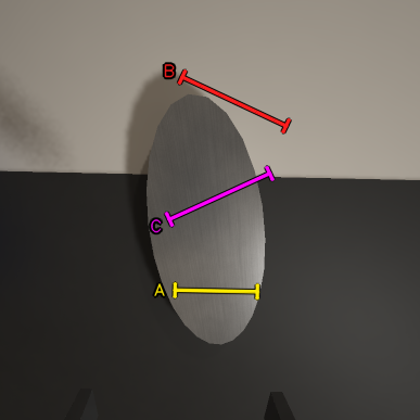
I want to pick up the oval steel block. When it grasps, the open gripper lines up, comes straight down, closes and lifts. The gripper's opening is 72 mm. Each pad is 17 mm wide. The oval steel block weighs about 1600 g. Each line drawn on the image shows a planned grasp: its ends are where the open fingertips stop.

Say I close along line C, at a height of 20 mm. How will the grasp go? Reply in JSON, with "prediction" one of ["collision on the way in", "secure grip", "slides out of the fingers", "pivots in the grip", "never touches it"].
{"prediction": "never touches it"}
